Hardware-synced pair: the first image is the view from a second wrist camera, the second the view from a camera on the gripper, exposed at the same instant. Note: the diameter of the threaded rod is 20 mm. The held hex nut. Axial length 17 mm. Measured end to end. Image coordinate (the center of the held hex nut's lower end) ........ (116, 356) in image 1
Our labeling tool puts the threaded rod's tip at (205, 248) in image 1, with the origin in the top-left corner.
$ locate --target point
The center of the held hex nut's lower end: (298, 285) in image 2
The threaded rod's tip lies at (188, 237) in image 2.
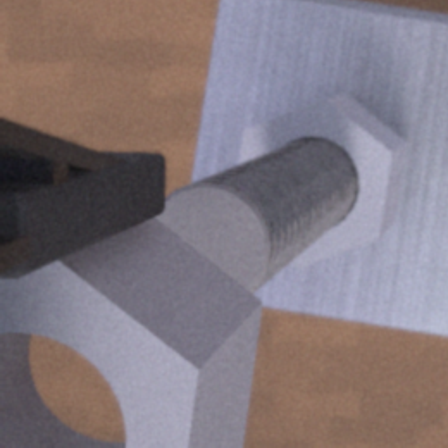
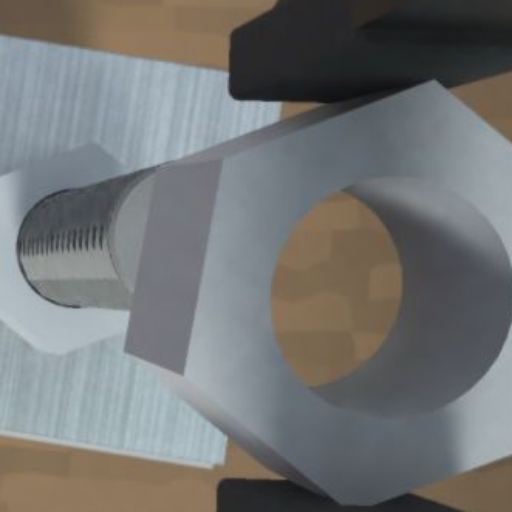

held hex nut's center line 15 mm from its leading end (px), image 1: (32, 426)
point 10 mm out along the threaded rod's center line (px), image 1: (173, 267)
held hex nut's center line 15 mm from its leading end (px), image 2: (379, 296)
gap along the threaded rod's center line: 26.4 mm
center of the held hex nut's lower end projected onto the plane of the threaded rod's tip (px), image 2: (198, 283)
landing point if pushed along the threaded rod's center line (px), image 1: (213, 286)
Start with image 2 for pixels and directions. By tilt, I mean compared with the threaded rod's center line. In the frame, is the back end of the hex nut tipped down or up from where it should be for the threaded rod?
down
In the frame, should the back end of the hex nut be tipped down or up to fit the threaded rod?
up
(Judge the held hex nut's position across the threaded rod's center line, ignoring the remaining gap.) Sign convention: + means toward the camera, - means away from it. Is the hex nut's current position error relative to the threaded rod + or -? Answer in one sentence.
The error is -.
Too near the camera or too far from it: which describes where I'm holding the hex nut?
Too far from it.
